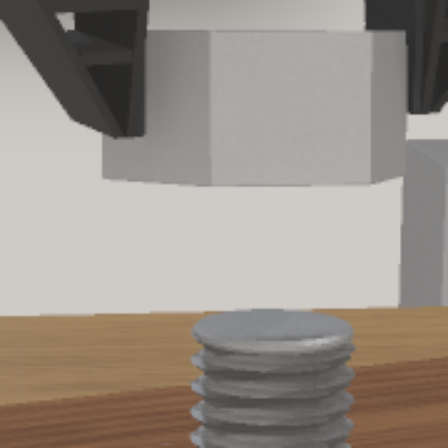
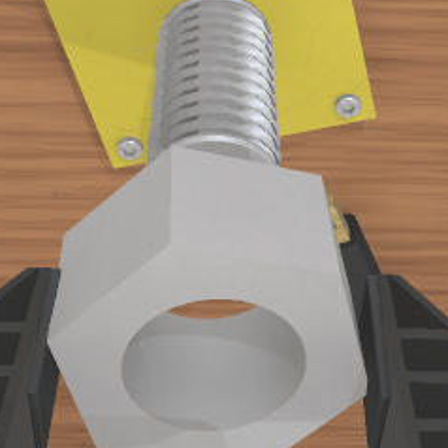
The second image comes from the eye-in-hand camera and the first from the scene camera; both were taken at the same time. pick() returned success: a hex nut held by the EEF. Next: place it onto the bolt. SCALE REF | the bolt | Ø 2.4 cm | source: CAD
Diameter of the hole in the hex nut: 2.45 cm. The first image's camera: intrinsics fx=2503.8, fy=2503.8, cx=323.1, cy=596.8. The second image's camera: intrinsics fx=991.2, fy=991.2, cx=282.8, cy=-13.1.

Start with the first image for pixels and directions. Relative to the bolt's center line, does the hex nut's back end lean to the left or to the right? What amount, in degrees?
left, 1°
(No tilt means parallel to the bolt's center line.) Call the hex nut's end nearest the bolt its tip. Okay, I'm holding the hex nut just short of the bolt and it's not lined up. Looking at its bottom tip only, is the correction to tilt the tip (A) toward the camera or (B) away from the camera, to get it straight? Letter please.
B
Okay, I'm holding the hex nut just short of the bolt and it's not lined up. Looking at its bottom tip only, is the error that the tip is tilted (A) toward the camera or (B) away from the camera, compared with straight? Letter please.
A
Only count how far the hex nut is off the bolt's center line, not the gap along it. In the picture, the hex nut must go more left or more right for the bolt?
More right
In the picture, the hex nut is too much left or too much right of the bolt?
Too much left
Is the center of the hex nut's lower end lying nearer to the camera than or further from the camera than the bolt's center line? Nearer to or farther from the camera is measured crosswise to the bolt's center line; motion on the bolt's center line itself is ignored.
further
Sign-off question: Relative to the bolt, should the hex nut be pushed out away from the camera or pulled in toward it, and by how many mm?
In toward the camera, 4.3 mm
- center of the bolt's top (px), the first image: (273, 324)
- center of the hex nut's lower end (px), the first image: (256, 177)
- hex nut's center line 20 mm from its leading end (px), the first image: (256, 33)
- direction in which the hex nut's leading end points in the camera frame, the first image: [-0.01, 0.97, 0.22]
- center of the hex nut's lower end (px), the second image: (210, 259)
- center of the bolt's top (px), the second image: (213, 189)
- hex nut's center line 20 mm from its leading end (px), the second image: (214, 365)
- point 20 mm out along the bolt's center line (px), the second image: (212, 281)
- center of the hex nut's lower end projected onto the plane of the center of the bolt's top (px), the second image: (212, 167)
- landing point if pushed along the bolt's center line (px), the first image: (254, 317)
